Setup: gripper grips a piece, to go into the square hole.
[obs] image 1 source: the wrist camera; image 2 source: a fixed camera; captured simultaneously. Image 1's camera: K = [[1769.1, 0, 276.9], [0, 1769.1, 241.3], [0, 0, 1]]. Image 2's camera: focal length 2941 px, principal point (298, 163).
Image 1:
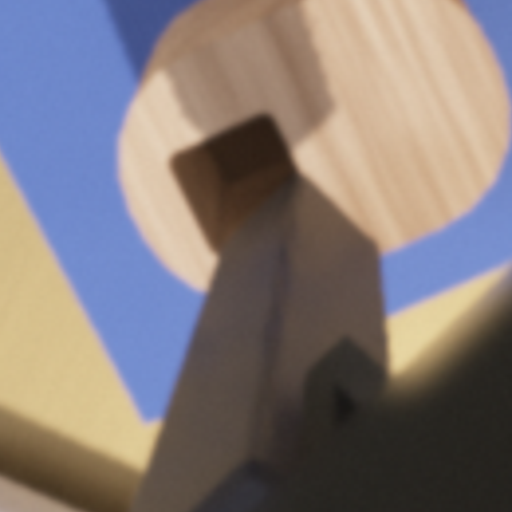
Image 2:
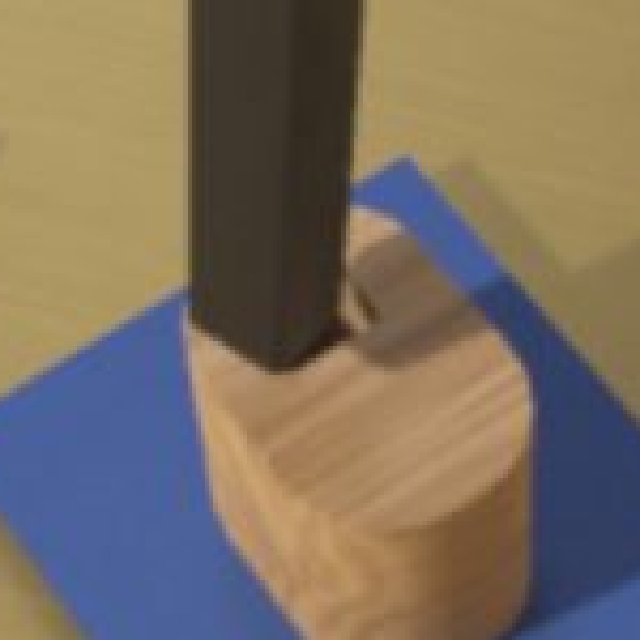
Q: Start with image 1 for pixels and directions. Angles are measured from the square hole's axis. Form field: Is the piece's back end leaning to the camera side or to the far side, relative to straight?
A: The back end leans 5° to the camera side.
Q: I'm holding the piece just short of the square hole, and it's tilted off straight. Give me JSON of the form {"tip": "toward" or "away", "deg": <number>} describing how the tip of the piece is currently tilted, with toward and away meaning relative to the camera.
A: {"tip": "away", "deg": 5}
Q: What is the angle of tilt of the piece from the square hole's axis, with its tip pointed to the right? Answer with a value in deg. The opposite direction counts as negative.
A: 2
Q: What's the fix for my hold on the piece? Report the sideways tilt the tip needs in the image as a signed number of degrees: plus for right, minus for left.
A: -2°
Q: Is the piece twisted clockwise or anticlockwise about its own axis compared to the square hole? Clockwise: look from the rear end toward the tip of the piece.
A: anticlockwise
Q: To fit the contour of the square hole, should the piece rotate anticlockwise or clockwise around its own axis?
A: clockwise
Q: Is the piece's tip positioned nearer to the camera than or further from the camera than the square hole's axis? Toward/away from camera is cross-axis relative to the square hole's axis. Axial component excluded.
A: further
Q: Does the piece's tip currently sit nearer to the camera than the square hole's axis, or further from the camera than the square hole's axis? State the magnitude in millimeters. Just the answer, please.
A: further, 3.5 mm
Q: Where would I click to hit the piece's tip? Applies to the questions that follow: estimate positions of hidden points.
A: (300, 250)
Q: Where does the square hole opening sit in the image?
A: (241, 185)
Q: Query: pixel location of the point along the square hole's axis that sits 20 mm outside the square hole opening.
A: (235, 247)
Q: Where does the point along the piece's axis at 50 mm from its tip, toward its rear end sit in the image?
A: (280, 410)
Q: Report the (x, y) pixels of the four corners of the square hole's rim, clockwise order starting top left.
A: (162, 158), (270, 107), (321, 212), (214, 261)
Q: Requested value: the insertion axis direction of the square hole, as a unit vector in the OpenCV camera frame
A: [0.01, -0.29, 0.96]
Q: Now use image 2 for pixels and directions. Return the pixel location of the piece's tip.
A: (265, 314)
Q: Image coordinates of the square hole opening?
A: (301, 307)
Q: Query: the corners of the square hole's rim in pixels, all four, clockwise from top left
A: (220, 296), (316, 239), (383, 318), (285, 378)
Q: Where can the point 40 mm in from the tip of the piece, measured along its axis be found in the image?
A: (275, 39)
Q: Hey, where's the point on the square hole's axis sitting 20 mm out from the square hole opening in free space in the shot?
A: (288, 191)
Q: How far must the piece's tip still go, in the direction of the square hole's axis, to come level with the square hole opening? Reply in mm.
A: 8.6 mm
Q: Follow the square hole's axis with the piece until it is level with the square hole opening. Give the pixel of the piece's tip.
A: (271, 362)
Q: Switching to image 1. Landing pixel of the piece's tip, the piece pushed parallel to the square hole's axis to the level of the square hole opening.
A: (300, 223)
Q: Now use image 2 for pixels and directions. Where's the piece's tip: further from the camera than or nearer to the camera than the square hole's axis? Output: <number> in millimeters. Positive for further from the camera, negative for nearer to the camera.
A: -5.7
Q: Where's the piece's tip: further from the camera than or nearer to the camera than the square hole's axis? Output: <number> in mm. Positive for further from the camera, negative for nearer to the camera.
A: -5.7
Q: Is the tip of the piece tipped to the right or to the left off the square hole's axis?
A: left
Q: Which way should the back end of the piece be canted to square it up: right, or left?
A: It should be canted left.
